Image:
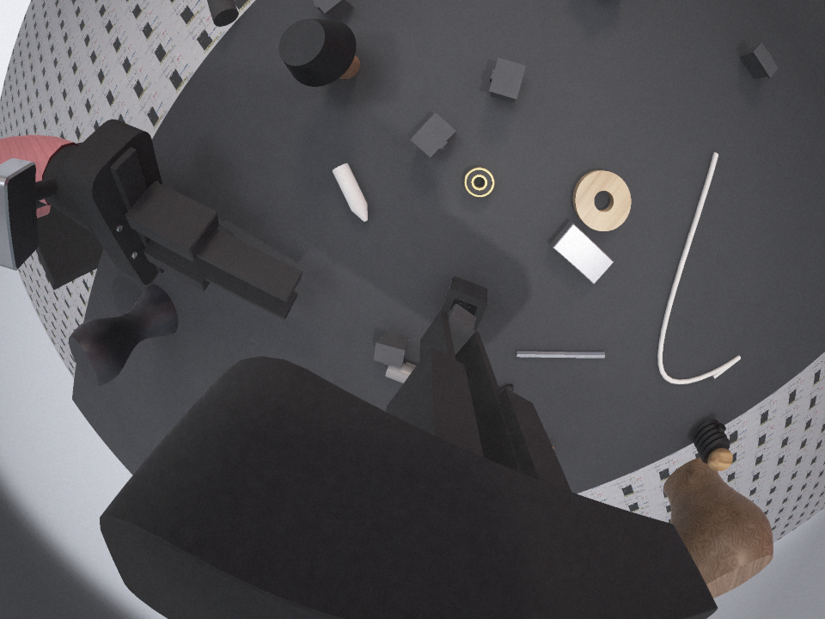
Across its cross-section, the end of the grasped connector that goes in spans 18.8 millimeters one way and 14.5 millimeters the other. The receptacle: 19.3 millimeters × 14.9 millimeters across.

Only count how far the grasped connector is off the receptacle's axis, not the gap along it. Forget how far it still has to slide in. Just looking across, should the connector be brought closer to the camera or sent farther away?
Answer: farther away
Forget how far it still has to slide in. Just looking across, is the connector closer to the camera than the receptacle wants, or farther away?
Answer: closer
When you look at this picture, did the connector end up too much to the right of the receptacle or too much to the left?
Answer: left
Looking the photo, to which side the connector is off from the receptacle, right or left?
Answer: Left
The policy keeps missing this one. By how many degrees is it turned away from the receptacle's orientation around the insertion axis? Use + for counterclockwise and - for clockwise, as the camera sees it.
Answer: -14°
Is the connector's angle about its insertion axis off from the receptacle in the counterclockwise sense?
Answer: No.
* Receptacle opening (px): (460, 316)
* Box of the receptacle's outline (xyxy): [443, 298, 478, 333]
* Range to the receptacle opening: 20.3 cm
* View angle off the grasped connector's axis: 28 degrees
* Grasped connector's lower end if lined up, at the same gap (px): (459, 324)
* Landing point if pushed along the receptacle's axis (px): (458, 314)
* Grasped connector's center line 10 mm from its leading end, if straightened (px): (455, 330)
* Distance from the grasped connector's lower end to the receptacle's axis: 0.18 cm
